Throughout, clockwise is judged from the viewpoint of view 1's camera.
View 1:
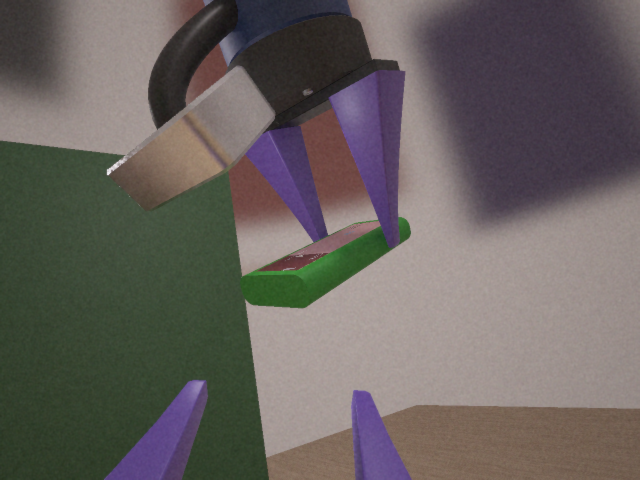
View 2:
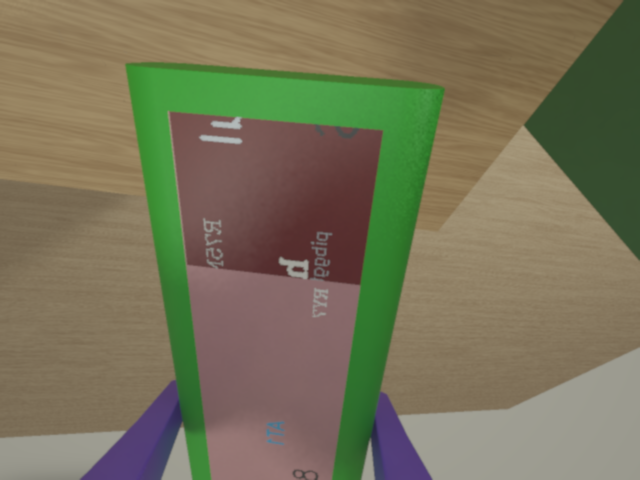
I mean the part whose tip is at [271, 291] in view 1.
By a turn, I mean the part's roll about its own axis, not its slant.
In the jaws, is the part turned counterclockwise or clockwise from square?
Clockwise

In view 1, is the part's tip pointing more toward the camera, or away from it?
Toward
